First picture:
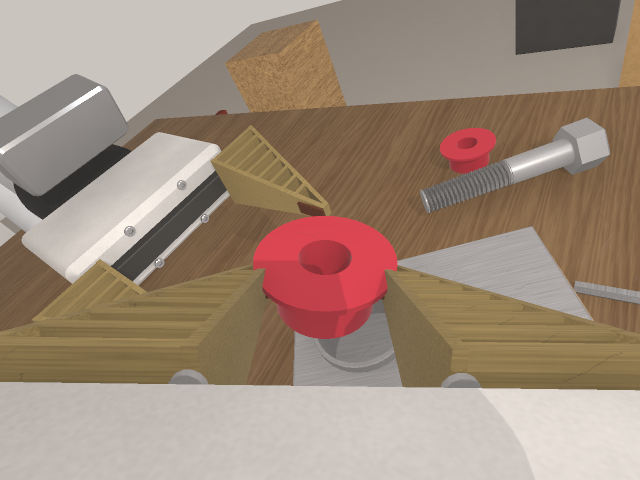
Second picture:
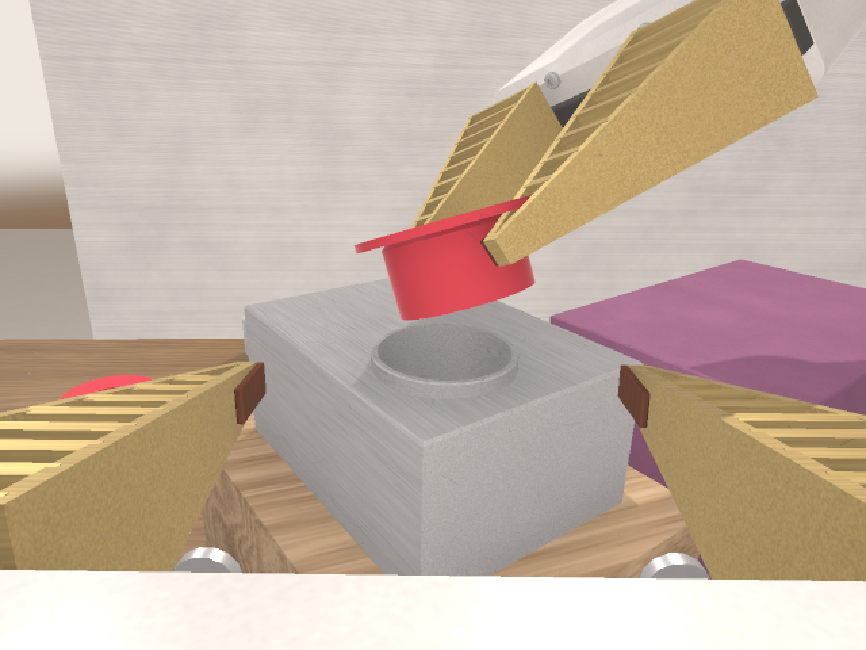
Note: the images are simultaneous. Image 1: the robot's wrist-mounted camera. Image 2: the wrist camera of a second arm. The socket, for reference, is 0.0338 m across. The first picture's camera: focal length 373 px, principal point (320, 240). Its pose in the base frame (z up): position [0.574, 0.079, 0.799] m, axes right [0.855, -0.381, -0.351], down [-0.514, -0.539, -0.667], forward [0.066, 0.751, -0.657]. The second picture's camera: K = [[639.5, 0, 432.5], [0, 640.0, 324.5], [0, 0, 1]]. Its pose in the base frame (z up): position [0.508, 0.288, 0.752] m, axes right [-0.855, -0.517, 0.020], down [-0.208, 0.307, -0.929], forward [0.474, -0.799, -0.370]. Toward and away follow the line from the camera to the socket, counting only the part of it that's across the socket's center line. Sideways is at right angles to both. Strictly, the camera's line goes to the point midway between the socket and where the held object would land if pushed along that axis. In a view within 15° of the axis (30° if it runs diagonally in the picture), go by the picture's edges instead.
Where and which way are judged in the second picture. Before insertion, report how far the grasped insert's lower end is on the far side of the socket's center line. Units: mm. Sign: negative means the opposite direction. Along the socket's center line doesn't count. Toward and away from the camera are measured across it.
-6
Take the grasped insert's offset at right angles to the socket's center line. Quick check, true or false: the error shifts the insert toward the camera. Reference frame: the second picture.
True
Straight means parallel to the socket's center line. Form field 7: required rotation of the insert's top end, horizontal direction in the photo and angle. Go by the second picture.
Right, 17°
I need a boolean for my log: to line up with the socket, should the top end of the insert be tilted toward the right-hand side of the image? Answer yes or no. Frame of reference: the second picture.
yes
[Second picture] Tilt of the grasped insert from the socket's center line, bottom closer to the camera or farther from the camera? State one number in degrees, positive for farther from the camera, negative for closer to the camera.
-13
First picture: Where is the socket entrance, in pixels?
(359, 318)
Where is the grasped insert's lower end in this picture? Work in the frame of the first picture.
(324, 299)
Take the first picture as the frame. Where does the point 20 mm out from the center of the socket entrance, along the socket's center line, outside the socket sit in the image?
(342, 285)
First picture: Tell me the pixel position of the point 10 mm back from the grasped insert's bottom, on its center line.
(324, 277)
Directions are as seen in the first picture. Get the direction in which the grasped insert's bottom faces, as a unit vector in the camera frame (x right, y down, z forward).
[0.00, 0.78, 0.62]
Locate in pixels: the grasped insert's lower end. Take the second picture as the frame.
(467, 299)
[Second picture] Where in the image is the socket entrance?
(444, 350)
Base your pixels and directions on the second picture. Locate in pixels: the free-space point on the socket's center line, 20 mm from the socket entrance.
(447, 273)
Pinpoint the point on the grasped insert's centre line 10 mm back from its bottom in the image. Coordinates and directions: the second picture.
(456, 258)
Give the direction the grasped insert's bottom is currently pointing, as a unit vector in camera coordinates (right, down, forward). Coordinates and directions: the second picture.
[0.27, 0.95, 0.14]
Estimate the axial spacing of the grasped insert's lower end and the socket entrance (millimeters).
16
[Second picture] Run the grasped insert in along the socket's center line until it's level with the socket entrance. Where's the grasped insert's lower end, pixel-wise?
(464, 360)
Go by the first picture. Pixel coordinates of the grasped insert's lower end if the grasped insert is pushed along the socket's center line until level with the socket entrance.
(339, 323)
